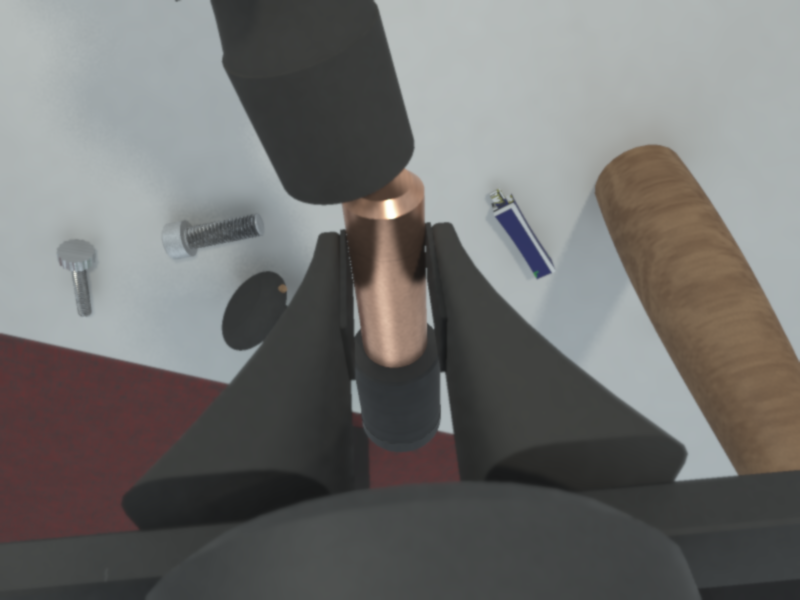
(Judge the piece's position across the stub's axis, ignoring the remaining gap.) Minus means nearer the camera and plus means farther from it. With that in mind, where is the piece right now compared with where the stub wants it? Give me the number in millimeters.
+0.9 mm
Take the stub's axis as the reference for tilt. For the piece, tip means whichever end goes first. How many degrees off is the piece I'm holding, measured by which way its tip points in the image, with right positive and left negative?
12°
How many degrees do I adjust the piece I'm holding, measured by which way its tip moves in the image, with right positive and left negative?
-12°
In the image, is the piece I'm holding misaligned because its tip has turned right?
Yes
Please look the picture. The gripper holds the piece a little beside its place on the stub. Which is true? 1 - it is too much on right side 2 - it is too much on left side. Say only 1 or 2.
2
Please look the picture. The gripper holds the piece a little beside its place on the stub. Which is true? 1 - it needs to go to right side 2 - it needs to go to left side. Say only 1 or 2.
1
